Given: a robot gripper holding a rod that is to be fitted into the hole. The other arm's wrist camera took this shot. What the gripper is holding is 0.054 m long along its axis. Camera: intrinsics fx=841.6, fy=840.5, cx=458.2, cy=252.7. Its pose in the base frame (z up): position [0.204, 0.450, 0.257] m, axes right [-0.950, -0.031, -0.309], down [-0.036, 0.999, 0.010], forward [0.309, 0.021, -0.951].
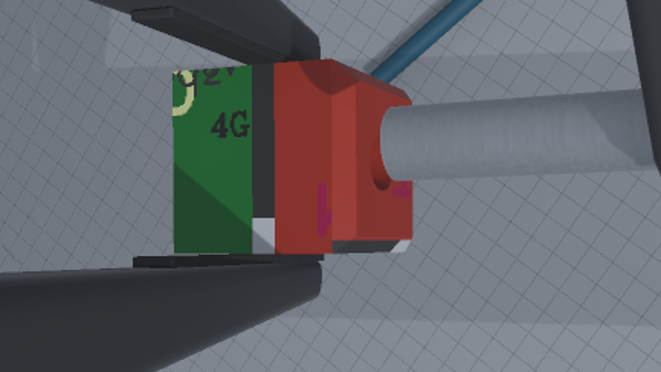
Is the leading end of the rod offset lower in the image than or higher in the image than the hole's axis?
Higher
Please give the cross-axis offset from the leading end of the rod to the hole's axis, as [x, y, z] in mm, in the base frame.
[-0.5, -1.1, -28.3]
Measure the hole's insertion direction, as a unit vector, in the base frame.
[1.00, 0.03, -0.02]
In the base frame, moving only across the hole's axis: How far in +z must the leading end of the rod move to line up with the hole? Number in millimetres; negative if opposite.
-28
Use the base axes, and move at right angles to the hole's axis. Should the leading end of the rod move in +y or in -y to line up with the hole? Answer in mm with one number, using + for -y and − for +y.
+1
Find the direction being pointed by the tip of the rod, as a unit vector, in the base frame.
[1.00, 0.05, -0.02]
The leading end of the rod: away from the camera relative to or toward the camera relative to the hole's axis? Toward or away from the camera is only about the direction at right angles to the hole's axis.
Toward
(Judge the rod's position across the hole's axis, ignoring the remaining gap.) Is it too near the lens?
Yes
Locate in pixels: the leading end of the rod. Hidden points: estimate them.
[395, 144]
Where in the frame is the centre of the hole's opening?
[381, 163]
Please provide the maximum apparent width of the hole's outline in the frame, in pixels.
56 px
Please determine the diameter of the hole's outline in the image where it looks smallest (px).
23 px
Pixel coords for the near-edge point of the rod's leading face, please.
[380, 144]
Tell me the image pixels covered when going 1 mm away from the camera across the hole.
3.0
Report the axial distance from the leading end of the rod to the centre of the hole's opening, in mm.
14 mm
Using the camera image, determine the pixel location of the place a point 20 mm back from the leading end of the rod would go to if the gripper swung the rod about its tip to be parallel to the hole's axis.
[592, 135]
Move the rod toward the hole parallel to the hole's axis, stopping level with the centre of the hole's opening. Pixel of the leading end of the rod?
[272, 149]
